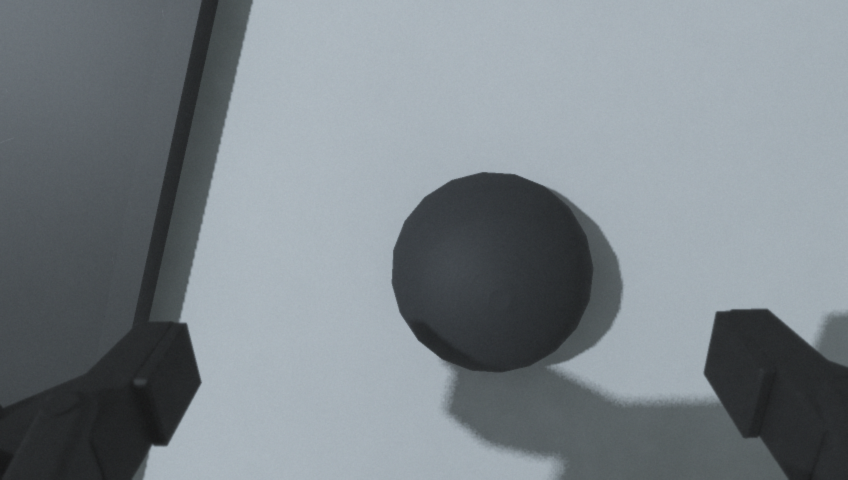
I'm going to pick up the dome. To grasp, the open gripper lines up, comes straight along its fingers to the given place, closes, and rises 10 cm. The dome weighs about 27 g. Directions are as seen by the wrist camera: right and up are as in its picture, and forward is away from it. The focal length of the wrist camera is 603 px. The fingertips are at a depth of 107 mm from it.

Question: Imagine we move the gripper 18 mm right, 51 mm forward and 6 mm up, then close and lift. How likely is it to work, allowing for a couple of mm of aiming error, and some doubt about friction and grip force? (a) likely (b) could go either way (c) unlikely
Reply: b
